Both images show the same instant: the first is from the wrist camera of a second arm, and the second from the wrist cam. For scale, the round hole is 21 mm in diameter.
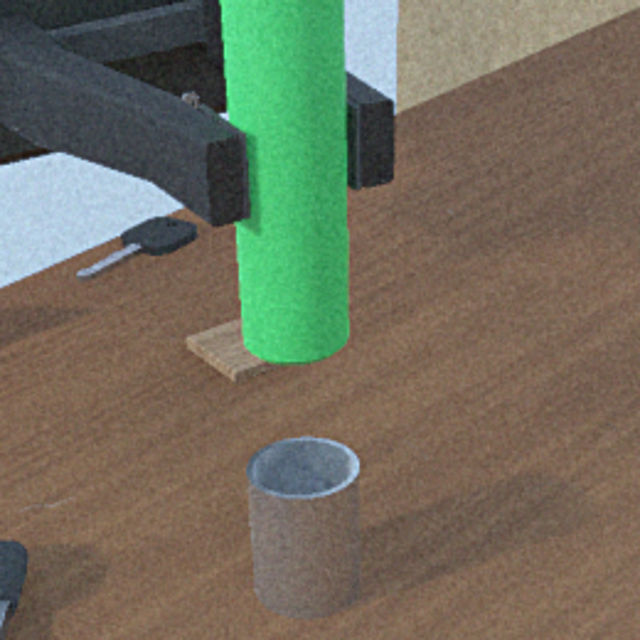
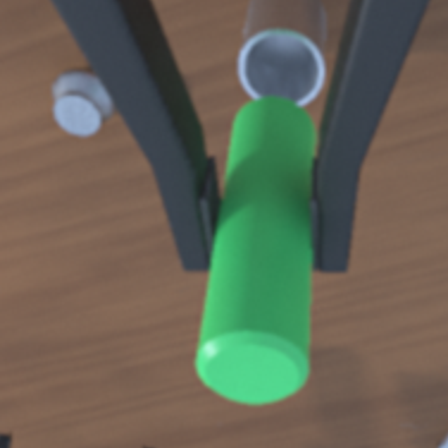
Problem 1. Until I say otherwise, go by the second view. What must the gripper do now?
It's lined up and straight, so guide it straight in.
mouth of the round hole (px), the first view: (302, 467)
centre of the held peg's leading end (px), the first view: (296, 344)
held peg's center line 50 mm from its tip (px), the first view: (285, 87)
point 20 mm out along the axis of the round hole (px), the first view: (298, 383)
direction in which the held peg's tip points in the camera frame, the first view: [0.11, 0.80, 0.59]
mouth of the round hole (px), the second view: (281, 70)
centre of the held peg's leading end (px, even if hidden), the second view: (274, 129)
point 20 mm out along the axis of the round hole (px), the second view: (277, 110)
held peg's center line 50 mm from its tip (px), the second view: (262, 266)
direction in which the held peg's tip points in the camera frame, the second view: [-0.01, -0.76, 0.65]
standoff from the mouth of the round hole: 28.7 mm
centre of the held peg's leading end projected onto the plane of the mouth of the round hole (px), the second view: (280, 70)
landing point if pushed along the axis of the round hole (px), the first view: (301, 467)
